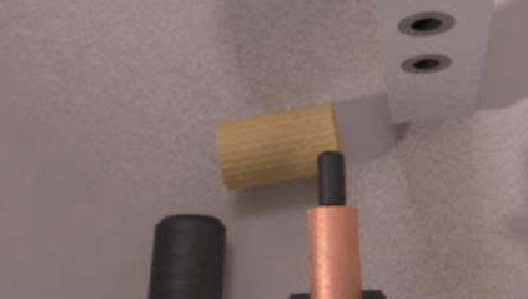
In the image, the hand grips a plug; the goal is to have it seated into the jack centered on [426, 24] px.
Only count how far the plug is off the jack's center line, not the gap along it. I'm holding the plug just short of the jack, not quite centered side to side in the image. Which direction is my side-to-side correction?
Rightward.

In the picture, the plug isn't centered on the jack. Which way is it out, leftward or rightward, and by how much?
Leftward, 20 mm

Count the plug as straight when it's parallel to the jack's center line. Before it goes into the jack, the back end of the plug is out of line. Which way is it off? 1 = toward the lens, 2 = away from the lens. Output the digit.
2

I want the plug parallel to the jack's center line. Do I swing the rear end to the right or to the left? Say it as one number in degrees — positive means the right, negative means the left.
0.7

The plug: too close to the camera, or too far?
Too far

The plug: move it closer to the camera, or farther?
Closer
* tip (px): (330, 152)
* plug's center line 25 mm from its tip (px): (335, 285)
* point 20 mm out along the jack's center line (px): (437, 129)
